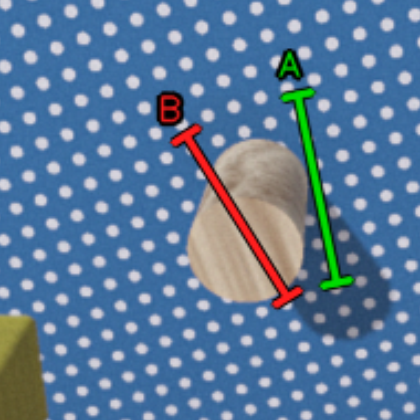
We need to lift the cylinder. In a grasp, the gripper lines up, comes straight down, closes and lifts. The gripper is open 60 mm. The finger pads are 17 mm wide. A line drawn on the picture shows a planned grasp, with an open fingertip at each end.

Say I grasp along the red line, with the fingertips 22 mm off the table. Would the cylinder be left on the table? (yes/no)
no
